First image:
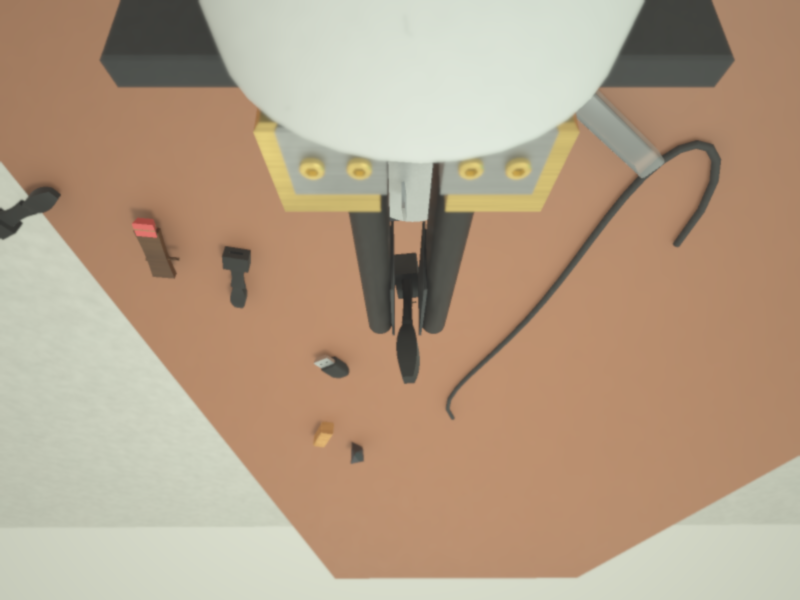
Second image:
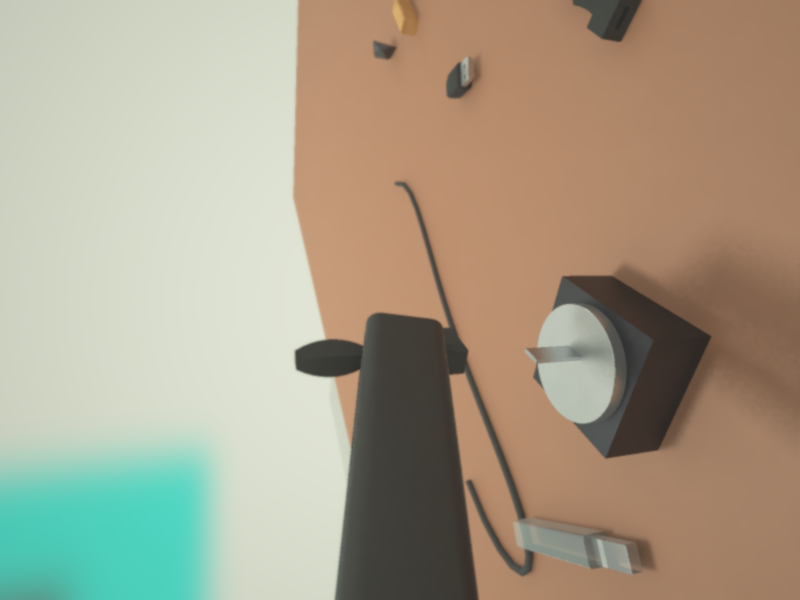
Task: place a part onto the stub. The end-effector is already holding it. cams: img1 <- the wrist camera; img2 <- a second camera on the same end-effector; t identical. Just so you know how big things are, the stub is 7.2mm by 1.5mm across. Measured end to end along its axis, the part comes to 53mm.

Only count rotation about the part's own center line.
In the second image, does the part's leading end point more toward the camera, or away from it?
away
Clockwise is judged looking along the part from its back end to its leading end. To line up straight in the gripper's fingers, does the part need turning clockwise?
yes
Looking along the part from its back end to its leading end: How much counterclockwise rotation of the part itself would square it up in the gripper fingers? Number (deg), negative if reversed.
-7
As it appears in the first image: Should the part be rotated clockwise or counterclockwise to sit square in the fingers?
clockwise
